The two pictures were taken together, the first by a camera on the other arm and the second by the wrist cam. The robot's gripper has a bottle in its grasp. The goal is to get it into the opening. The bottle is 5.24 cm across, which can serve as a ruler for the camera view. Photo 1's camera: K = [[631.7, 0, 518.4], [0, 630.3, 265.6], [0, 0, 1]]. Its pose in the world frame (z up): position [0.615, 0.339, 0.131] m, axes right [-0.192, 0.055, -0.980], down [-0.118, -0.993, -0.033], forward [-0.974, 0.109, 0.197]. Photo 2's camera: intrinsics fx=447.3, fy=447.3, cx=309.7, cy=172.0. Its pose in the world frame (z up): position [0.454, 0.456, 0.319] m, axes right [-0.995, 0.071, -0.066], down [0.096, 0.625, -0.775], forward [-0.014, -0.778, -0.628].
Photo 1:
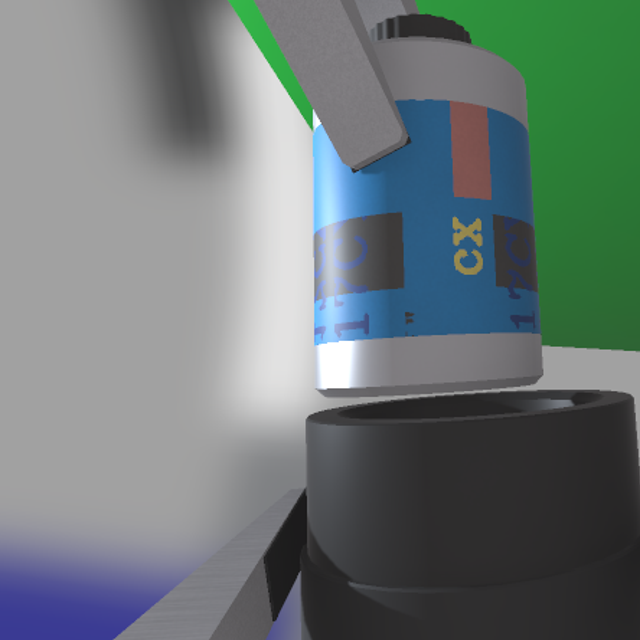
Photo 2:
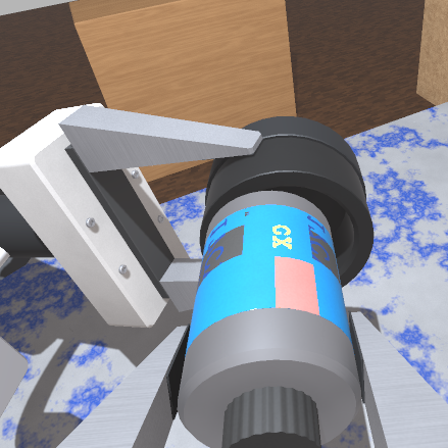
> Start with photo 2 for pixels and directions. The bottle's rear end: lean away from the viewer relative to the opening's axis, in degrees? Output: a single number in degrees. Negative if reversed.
0
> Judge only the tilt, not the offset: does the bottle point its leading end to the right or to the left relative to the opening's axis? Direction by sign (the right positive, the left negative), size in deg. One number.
-1
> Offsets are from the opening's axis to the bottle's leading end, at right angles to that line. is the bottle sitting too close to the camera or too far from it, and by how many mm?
too close to the camera, 6.9 mm
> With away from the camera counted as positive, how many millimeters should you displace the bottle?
6.9 mm
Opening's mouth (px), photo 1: [473, 403]
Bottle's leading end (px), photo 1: [432, 389]
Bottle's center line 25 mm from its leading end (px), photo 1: [428, 284]
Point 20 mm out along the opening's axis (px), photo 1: [469, 320]
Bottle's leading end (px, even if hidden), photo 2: [269, 238]
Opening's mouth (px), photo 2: [287, 244]
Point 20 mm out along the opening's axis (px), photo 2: [288, 277]
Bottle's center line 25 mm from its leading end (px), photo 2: [270, 282]
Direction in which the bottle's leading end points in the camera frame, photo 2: [-0.08, -0.53, 0.85]
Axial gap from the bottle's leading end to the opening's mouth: 4.1 mm
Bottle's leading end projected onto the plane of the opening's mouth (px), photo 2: [269, 232]
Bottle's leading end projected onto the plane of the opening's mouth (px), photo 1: [433, 407]
